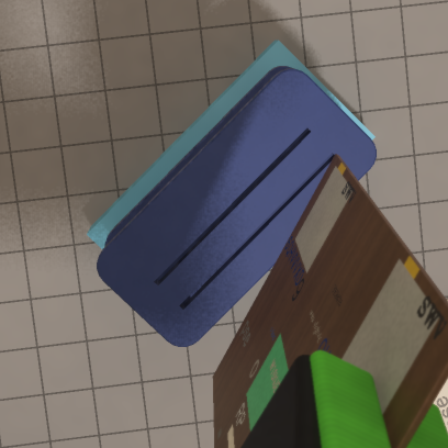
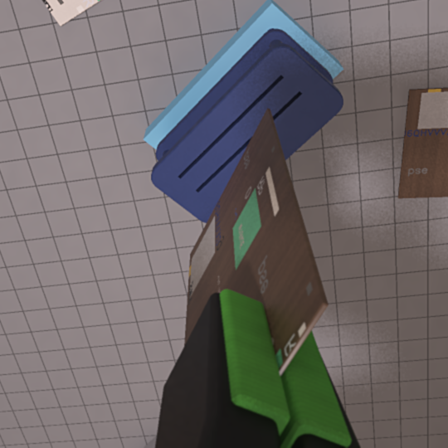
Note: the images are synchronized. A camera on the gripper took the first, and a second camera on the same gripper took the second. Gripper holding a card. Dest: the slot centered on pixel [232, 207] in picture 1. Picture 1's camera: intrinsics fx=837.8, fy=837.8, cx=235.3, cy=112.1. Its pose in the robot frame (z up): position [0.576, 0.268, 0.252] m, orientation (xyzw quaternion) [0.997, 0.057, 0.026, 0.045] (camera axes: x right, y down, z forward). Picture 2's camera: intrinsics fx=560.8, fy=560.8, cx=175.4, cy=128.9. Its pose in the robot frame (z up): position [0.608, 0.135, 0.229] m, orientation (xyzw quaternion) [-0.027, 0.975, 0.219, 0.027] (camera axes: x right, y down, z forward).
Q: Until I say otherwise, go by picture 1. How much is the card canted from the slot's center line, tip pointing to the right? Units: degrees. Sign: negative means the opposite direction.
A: 1
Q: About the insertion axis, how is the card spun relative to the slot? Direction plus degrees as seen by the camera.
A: CCW 17°
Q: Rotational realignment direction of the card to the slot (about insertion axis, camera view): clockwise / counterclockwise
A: clockwise
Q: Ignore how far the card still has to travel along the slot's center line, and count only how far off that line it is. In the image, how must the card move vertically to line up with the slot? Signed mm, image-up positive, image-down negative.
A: +5.1 mm
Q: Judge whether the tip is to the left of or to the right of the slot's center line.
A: Right
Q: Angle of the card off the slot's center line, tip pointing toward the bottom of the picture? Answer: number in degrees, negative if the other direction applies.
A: -4
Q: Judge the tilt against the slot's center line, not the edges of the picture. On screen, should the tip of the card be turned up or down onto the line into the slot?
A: down
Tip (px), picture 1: [274, 267]
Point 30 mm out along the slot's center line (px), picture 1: [238, 235]
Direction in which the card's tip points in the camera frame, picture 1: [-0.04, -0.16, 0.99]
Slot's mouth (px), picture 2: [246, 144]
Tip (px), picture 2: [227, 185]
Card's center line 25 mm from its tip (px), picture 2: [230, 228]
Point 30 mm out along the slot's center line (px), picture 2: [251, 187]
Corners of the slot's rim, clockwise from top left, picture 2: [196, 188], [297, 92], [300, 95], [199, 191]
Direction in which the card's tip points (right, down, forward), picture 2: [0.06, -0.36, 0.93]
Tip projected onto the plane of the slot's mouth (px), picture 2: [225, 132]
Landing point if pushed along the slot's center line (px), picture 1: [260, 227]
